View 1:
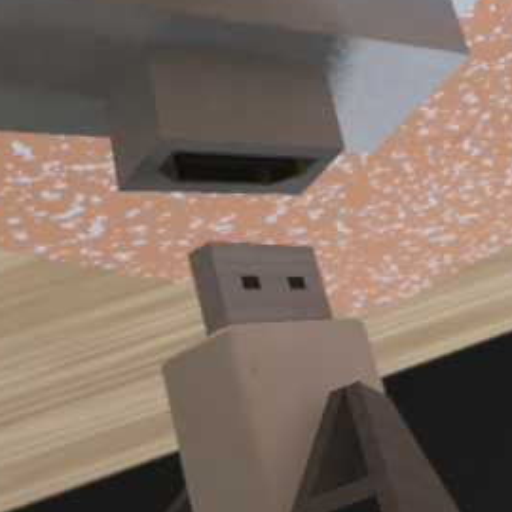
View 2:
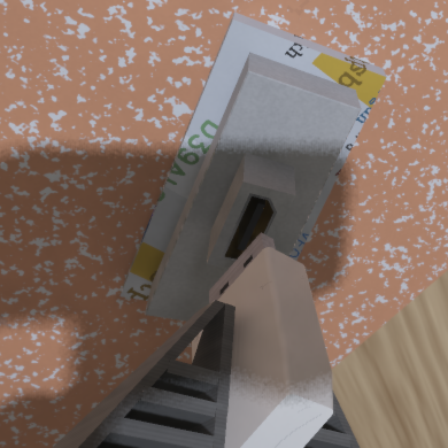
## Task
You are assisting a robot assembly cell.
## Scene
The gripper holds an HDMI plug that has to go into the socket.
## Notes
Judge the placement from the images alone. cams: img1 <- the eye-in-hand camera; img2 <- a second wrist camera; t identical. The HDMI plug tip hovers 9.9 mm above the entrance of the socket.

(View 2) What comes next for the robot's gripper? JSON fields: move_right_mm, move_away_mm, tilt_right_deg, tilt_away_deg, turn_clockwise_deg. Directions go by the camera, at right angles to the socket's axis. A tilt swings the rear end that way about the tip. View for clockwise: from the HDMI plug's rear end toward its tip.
{"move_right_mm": 0.7, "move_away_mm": -0.8, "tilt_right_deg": -5, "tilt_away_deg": 4, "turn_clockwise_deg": -18}
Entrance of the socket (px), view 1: (237, 168)
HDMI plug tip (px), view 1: (246, 252)
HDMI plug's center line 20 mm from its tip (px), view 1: (297, 449)
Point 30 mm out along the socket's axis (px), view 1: (294, 449)
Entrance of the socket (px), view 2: (251, 229)
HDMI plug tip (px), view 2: (245, 266)
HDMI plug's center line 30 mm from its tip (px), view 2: (260, 388)
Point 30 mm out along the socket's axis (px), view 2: (245, 345)
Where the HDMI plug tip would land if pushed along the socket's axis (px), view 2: (247, 233)
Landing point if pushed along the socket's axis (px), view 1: (229, 166)
